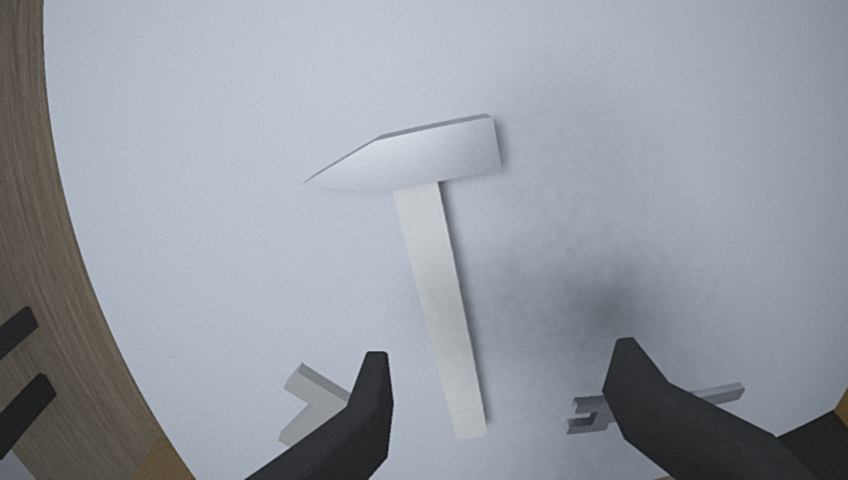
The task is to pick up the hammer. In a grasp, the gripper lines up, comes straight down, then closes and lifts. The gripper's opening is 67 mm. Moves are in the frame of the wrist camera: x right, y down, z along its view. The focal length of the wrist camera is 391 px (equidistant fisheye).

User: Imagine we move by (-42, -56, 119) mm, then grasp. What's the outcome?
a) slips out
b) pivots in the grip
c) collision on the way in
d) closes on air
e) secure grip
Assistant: e
